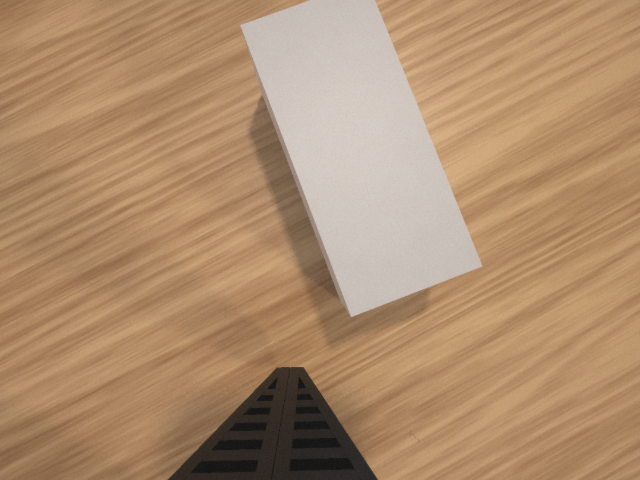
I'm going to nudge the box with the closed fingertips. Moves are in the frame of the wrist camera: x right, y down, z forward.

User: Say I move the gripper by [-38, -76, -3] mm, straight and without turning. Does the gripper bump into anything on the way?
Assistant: No

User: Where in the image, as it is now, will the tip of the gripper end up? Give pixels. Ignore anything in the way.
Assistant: [184, 170]
